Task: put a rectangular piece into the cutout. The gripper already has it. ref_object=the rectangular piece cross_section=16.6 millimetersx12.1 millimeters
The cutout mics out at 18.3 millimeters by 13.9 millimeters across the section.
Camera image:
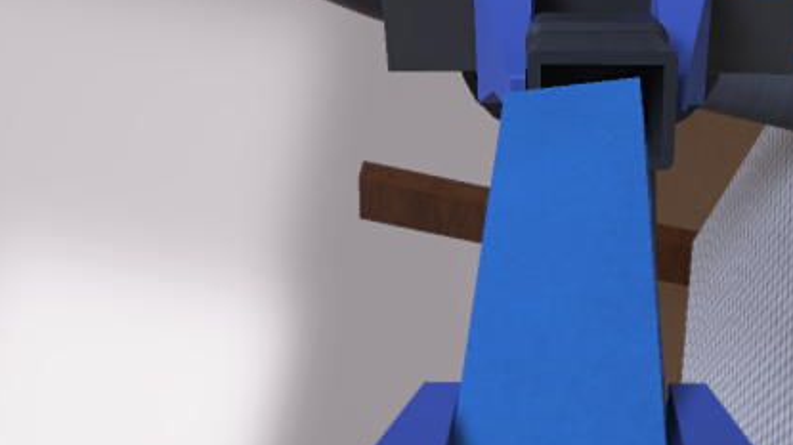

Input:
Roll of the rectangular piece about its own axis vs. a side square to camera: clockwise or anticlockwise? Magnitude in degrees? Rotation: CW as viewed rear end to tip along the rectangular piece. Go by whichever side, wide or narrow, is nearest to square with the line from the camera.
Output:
anticlockwise, 9°
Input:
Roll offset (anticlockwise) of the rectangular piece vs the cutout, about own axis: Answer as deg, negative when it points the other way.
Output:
8
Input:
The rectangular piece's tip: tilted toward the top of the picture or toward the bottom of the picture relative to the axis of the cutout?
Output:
up
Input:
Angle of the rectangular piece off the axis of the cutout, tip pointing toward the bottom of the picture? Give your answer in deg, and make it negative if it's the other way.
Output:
-20
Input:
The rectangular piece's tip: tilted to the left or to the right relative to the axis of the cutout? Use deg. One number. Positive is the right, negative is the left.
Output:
1
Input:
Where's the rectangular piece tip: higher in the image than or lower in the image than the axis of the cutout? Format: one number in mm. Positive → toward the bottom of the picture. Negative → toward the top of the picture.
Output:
-2
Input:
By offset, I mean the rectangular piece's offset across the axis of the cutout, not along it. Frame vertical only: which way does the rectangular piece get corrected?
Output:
Toward the bottom
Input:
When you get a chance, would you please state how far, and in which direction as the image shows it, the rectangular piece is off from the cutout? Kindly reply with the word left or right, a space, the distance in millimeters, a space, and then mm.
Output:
left 4 mm
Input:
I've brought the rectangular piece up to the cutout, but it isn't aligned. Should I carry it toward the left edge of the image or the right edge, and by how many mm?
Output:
The right edge, 4 mm
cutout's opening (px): (601, 111)
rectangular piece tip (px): (578, 128)
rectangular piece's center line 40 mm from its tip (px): (571, 350)
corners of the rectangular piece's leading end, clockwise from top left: (504, 92), (639, 77), (648, 161), (521, 175)
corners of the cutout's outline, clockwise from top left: (540, 64), (664, 64), (661, 157), (540, 156)
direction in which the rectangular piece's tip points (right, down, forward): [0.02, -0.64, 0.77]
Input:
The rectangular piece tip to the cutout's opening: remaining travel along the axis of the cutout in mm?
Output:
Unclear from nearly end-on: about 16 to 32 mm. A side view would settle it.
